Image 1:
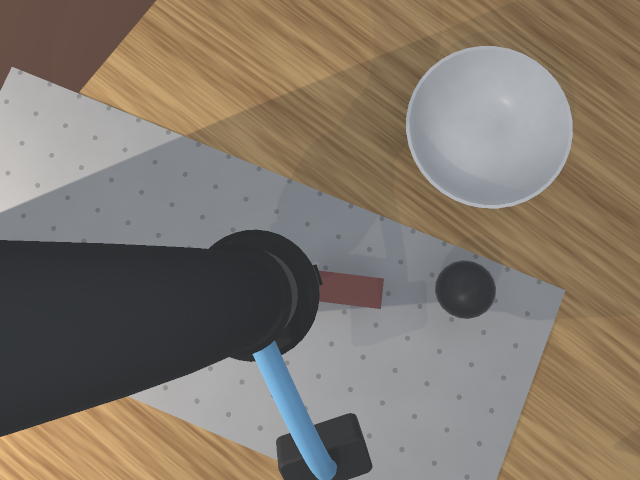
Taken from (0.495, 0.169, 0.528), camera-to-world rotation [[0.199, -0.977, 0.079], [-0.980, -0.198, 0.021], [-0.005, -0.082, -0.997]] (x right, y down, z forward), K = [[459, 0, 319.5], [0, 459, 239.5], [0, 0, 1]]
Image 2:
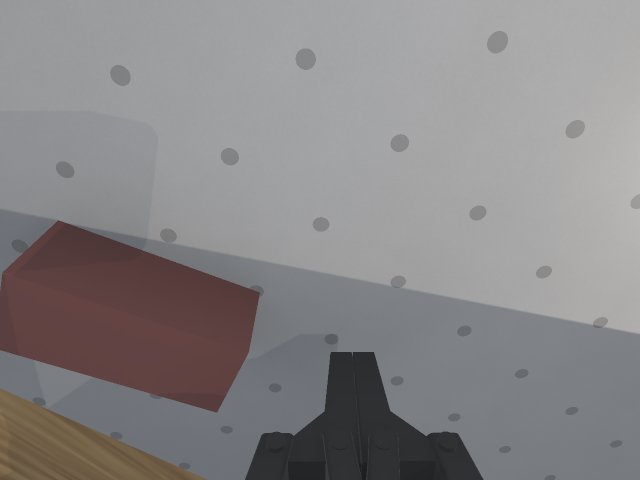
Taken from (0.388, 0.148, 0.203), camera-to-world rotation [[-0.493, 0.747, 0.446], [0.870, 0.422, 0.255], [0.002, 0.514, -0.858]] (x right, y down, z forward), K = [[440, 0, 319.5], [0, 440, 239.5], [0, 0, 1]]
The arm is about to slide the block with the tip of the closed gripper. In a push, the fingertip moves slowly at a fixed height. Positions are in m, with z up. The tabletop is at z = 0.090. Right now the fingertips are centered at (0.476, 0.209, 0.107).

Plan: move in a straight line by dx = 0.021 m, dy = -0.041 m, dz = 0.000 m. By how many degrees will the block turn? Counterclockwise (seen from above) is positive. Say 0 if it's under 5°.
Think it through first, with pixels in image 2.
The push goes from (351, 374) to (202, 370).
In image 2, it goes mostly left.
The center of mass is at (138, 317). Projected to the push's height, it's at (134, 326).
The push's line passes below the center of mass.
Pushing left, below the center of mass, turns it clockwise.
Answer: -9
